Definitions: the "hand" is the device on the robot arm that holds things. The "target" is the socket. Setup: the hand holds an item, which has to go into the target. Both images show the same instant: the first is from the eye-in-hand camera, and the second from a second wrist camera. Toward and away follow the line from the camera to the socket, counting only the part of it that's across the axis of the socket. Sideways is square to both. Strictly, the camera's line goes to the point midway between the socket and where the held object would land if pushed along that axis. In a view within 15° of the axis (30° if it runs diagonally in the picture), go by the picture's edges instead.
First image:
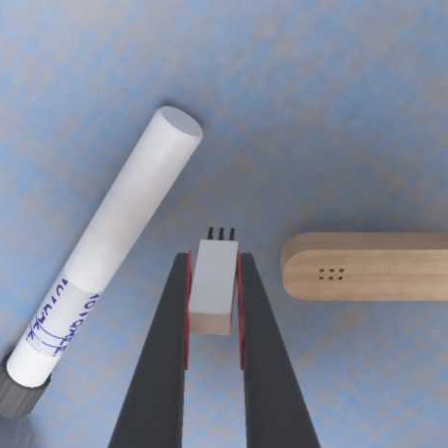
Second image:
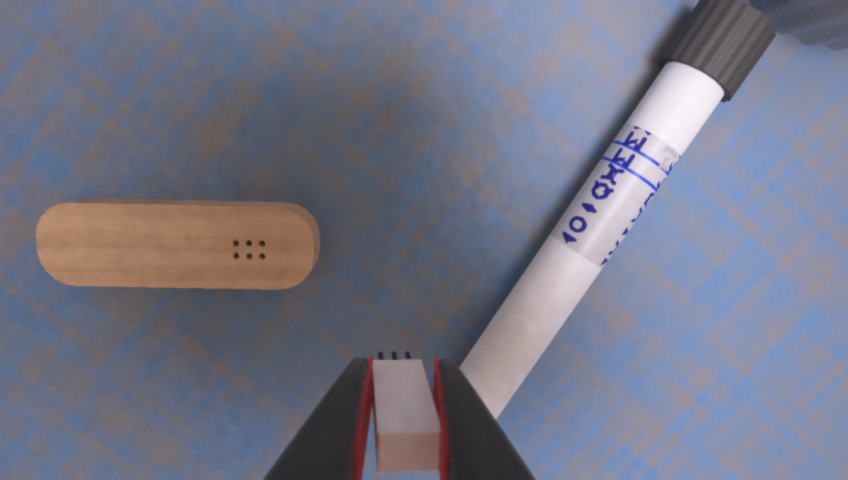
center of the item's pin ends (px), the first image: (221, 233)
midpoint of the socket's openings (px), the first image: (331, 274)
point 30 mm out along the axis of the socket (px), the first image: (347, 351)
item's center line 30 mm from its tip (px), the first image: (210, 313)
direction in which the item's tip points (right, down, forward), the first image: [0.09, -0.58, 0.81]
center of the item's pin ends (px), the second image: (393, 360)
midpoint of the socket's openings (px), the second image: (248, 250)
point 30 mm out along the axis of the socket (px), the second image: (195, 290)
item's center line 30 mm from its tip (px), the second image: (407, 440)
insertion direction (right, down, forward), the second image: [-0.03, -0.19, 0.98]
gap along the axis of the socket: 9 mm
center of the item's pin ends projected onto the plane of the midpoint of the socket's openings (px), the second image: (394, 343)
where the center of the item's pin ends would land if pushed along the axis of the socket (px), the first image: (221, 213)
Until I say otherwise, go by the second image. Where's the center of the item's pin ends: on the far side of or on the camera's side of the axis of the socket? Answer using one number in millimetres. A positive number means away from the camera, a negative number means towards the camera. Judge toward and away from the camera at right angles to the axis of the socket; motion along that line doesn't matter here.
4
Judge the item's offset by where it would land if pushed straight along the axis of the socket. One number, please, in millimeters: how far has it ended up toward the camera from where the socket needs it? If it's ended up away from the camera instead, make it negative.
-4 mm
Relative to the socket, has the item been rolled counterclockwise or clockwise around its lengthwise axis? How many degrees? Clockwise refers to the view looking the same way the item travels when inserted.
0°
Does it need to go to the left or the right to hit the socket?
left
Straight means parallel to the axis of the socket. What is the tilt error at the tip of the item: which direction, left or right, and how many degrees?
Left, 4°
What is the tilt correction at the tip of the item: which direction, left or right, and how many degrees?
Right, 4°
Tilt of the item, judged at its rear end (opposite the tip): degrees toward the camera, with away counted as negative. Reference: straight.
2°
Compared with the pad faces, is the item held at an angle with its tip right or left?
left
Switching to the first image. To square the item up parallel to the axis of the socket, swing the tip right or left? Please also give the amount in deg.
left, 5°
